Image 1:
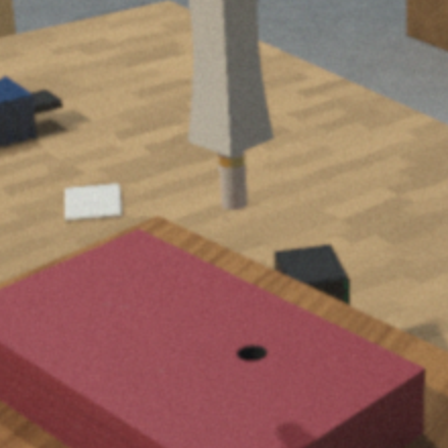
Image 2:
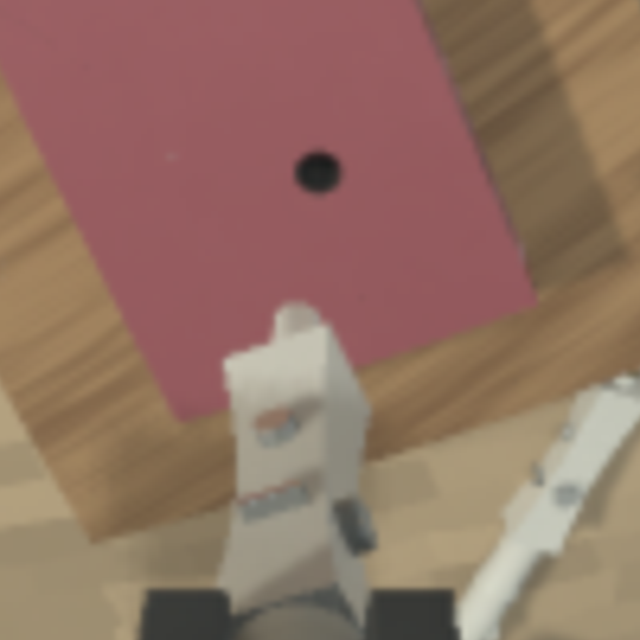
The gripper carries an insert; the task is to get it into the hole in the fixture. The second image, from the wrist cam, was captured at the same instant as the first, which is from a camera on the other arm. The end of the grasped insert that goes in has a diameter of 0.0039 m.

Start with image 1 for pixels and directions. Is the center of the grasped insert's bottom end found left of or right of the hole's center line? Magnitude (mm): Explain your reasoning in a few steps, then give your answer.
Tip at (234, 204), hole at (252, 353)
Gap along the axis ≈ 27.2 mm
Pushed straight in, it lands at (241, 359)
Its miss has a component of 11.4 px left
Scale that way ≈ 6.35 px/mm
Offset = 11.4 / 6.35 = 1.8 mm
Answer: 1.8 mm left
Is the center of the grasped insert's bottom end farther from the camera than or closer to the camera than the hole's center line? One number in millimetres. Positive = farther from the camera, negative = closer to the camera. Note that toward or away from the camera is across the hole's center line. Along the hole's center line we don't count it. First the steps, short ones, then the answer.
Image 1: tip at (234, 204), hole at (252, 353)
Image 2: tip at (297, 321), hole at (318, 173)
Let g be the gap along the axis, d the offset away from image 1's camera, and s the offset to the right in image 1
s ≈ -1.8 mm
In image 1 it looks 22.0 mm out along the axis: 0.84 g + 0.54 d = 22.0
In image 2 it looks 12.9 mm out along the axis: 0.44 g - 0.83 d + 0.34 s = 12.9
Solving: g = 27.3 mm, d = -1.8 mm
Answer: -1.8
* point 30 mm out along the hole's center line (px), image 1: (245, 182)
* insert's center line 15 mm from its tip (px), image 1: (229, 111)
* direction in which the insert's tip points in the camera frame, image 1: [0.01, 0.93, 0.37]
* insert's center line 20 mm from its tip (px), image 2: (297, 450)
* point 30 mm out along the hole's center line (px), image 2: (324, 329)
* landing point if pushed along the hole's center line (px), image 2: (295, 181)
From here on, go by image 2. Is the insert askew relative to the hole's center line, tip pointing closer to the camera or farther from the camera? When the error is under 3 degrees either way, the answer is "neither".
neither
